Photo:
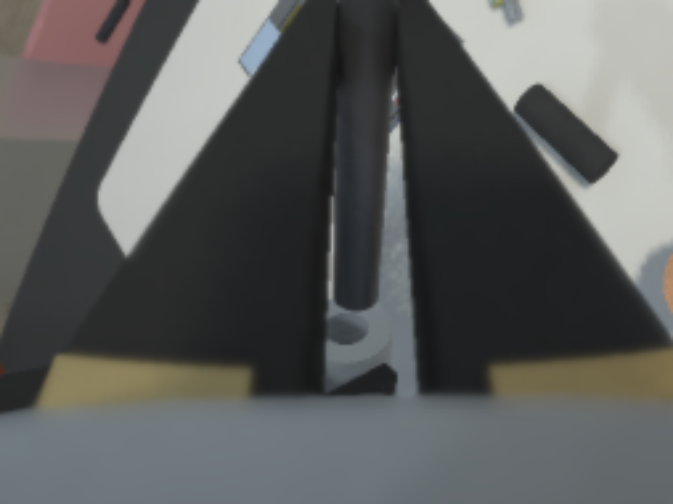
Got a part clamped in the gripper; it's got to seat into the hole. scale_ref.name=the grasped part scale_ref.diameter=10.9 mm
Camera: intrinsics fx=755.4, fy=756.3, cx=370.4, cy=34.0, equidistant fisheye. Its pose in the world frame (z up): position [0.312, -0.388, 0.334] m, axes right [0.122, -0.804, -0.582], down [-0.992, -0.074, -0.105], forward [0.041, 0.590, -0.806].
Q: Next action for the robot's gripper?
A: Swing the part's back end 3° left, pivoting on its tip. Shift the part 3 mm left and 5 mm away from the camera. Then push it straight in.

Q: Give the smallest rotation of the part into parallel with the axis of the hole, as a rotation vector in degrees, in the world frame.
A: [-1, -2, 2]

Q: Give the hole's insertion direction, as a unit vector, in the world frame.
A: [-0.88, 0.18, -0.45]

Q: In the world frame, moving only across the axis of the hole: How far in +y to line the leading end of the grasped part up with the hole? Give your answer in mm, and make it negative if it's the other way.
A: 5

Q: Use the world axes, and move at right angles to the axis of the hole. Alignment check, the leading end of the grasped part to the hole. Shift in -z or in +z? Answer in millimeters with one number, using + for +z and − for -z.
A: -2

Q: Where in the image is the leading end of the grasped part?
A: (355, 295)

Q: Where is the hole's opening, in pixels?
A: (346, 328)

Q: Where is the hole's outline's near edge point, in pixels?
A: (346, 344)

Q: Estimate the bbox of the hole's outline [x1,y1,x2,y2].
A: [323, 312, 368, 344]

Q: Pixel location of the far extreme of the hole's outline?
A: (345, 312)

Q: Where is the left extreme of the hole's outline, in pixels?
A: (323, 329)

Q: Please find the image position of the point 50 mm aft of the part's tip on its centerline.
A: (363, 115)

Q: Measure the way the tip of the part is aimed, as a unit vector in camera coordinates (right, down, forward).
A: [-0.04, 0.90, 0.42]

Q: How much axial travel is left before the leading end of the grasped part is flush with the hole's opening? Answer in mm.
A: 17 mm

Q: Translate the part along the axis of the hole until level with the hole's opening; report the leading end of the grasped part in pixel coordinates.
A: (356, 342)

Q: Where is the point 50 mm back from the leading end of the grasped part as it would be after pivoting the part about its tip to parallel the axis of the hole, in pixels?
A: (350, 116)

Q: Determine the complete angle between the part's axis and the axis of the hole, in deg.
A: 3°
